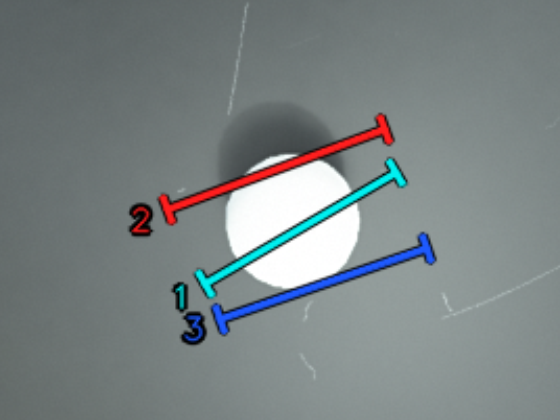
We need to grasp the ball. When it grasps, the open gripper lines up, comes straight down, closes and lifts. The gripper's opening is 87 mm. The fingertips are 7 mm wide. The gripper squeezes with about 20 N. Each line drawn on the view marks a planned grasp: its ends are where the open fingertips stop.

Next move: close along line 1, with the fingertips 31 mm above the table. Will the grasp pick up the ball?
Yes.
